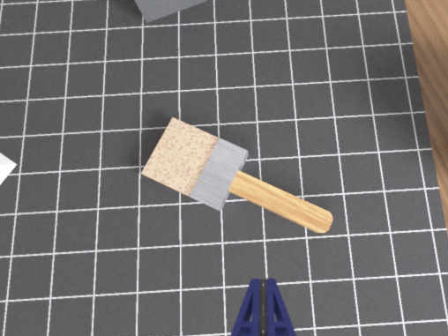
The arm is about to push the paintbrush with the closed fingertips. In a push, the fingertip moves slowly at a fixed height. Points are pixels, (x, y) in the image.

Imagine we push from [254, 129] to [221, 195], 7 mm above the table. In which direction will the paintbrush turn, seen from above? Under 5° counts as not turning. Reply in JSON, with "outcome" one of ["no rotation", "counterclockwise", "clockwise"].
{"outcome": "clockwise"}
